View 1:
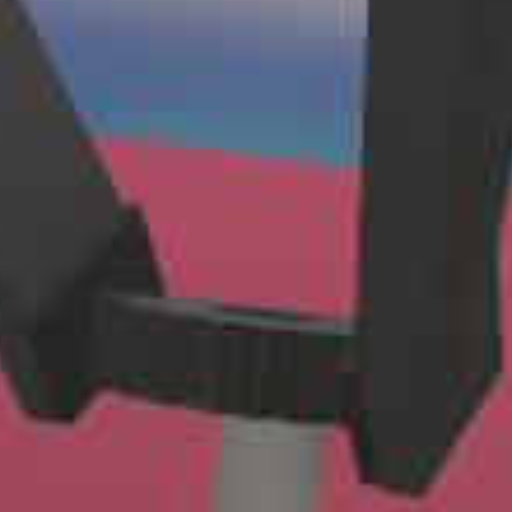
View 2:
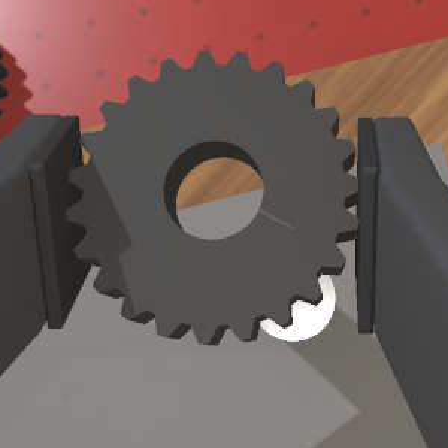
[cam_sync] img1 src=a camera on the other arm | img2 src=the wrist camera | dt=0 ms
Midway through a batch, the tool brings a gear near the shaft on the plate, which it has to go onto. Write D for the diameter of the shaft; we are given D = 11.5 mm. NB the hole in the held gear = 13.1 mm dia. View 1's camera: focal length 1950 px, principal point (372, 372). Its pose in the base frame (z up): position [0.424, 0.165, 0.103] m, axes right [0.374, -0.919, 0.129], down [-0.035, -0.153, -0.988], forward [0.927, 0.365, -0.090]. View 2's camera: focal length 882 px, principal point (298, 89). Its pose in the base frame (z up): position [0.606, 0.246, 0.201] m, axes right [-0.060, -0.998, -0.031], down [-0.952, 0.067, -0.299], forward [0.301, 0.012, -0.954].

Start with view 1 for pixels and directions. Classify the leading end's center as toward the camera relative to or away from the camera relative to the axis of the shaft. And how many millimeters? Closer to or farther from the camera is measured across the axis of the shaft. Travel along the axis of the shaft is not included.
away, 16.3 mm
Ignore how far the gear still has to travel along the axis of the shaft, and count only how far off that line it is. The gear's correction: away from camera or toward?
Toward the camera.
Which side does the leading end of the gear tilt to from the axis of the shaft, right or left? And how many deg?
0°
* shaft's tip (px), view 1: (275, 420)
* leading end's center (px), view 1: (253, 399)
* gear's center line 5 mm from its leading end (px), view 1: (258, 356)
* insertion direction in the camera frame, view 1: [-0.13, 0.99, 0.09]
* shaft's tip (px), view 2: (293, 297)
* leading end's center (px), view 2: (222, 202)
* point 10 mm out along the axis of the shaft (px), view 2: (290, 291)
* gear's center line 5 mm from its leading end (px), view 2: (217, 196)
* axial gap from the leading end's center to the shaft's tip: 0.1 mm
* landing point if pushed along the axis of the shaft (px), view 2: (222, 203)
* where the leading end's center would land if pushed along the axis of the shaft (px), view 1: (253, 400)
